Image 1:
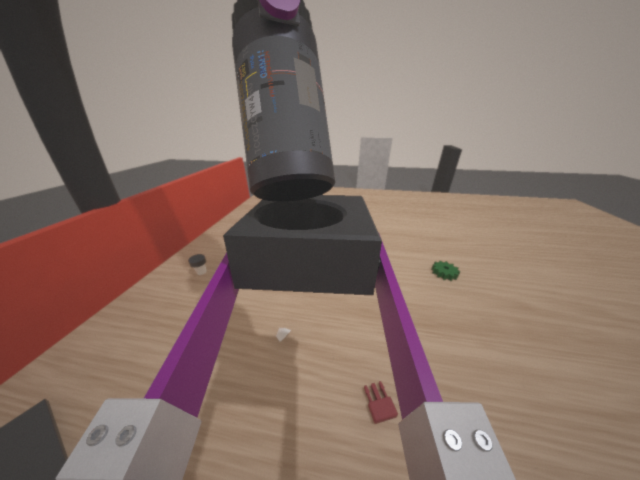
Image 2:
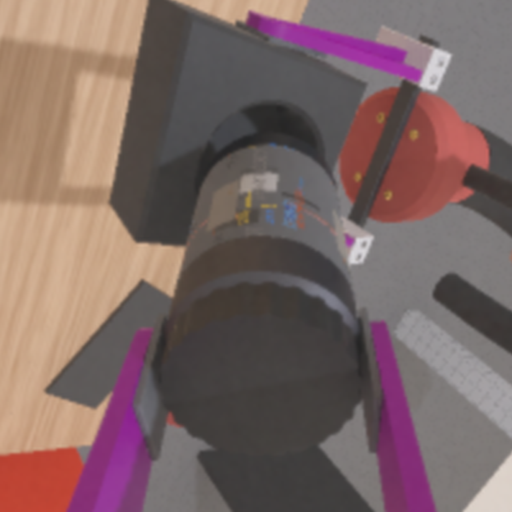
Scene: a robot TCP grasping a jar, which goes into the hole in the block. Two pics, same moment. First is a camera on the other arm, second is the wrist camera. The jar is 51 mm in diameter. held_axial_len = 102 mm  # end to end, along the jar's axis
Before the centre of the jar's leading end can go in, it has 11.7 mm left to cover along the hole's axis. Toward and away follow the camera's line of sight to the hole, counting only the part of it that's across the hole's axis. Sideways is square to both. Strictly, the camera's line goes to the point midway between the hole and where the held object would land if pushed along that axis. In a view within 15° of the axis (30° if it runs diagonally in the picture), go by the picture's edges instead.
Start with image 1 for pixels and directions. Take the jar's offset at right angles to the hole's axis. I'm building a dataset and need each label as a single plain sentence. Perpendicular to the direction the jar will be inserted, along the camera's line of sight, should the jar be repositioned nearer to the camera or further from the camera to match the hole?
It should be repositioned nearer to the camera.

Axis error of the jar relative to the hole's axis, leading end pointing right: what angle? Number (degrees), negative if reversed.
5

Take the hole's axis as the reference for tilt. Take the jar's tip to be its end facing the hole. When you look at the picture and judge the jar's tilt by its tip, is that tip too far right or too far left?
The tip is too far right.

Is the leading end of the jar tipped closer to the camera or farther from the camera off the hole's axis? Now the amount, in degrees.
Closer, 29 degrees

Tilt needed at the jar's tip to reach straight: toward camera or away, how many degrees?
Away, 29°

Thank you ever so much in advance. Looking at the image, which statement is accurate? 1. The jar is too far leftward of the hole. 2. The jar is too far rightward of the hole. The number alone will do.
1
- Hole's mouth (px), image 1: (301, 211)
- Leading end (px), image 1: (294, 192)
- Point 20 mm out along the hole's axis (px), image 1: (300, 178)
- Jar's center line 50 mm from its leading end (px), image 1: (283, 111)
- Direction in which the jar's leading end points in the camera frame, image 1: [0.13, 0.99, -0.03]
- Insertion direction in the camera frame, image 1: [-0.01, 0.89, 0.45]
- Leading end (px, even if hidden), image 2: (270, 198)
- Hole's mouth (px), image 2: (263, 176)
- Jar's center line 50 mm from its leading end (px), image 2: (267, 272)
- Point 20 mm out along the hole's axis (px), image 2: (289, 198)
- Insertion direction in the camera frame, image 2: [-0.52, -0.60, 0.61]
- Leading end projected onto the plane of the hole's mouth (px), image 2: (256, 186)
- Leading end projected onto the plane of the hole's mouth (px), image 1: (295, 210)
